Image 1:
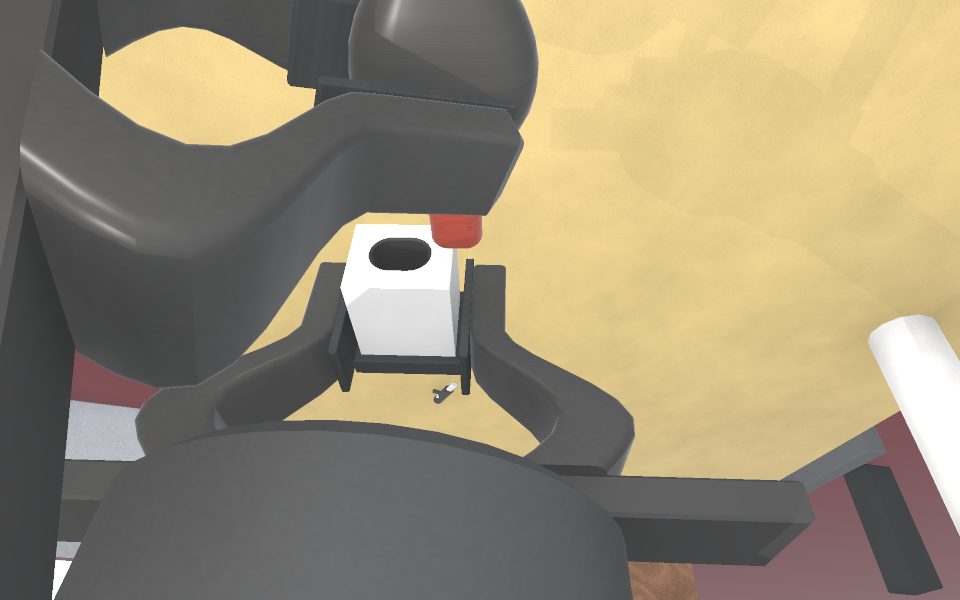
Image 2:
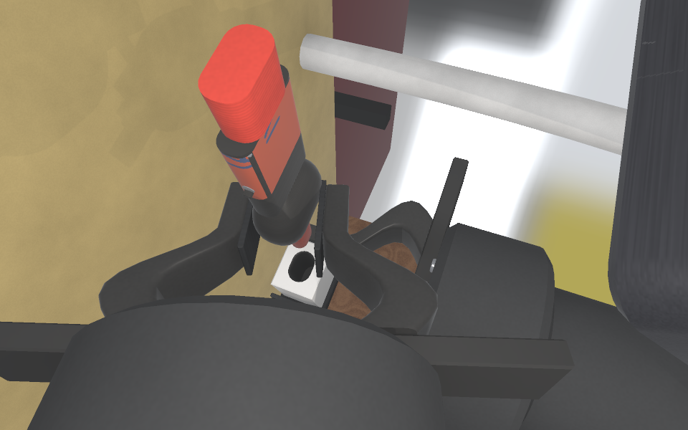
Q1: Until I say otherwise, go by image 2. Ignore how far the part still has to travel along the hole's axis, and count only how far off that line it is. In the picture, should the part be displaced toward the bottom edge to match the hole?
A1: Yes
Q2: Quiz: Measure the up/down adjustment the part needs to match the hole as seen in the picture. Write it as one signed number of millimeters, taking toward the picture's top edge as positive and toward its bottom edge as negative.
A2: -10.7 mm
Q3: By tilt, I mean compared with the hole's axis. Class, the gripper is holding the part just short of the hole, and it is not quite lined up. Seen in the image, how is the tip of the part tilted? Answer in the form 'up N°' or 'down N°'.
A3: up 2°
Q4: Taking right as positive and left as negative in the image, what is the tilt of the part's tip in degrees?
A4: -5°
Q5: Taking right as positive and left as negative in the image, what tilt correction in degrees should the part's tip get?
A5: 5°
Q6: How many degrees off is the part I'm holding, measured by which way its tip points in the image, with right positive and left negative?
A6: -5°
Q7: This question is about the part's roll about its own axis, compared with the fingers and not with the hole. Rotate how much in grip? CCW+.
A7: +19°
